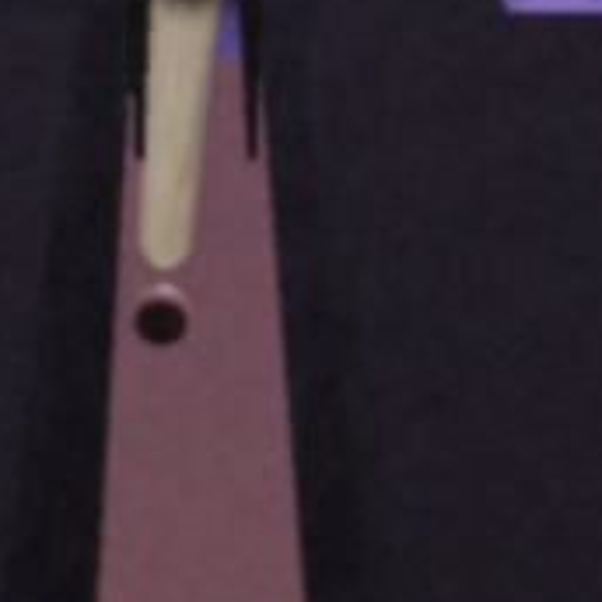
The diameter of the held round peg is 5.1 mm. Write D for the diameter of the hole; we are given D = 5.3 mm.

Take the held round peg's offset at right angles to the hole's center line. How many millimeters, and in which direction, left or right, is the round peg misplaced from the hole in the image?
0.9 mm, right
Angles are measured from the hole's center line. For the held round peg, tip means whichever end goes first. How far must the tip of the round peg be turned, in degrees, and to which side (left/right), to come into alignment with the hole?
3.5 degrees, right
